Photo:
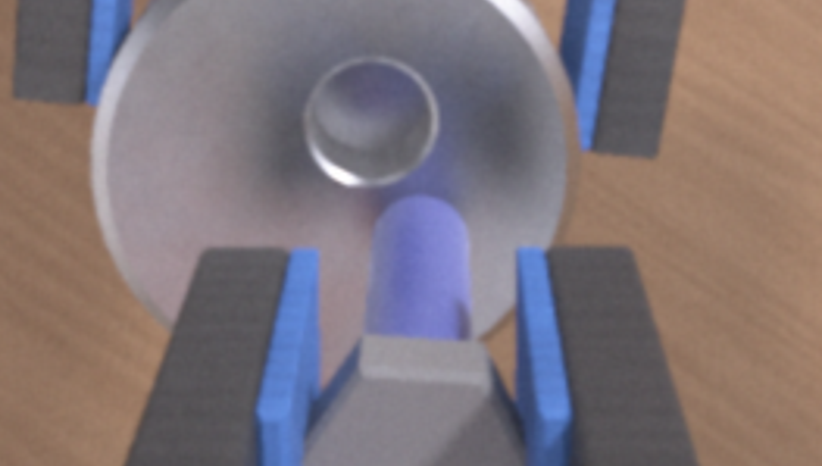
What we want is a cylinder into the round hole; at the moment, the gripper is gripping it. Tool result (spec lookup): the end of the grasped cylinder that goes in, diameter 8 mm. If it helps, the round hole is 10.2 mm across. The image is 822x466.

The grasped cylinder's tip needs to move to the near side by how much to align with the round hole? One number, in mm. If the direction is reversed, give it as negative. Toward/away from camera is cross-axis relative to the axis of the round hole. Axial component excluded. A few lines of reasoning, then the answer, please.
Tip at (420, 241), round hole at (371, 122)
Gap along the axis ≈ 0.4 mm
Pushed straight in, it lands at (419, 239)
Its miss has a component of 121.8 px to the far side
Scale that way ≈ 11.57 px/mm
Offset = 121.8 / 11.57 = 10.5 mm
=> 10.5
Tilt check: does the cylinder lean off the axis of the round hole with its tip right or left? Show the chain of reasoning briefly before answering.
Tip at (420, 241)
30 mm back along its center line: (415, 431)
If it were straight, that would be at (441, 422)
The difference has a component of 26.7 px left
At about 15.66 px/mm, that's 26.7 / 15.66 = 1.7 mm
Its back end leans asin(1.7 / 30) = 3° that way, so its tip points right
=> Right
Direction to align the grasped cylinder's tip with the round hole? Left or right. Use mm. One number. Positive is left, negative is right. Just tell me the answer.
3.2
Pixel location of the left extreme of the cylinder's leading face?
(372, 245)
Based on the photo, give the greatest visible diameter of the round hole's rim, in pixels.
123
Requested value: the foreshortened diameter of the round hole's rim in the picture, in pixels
118
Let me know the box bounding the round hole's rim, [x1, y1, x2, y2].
[309, 62, 432, 181]
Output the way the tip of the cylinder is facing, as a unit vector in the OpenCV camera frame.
[-0.02, -0.17, 0.99]
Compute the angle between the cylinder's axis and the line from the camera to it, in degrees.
23
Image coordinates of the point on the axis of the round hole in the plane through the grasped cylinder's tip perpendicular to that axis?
(371, 123)
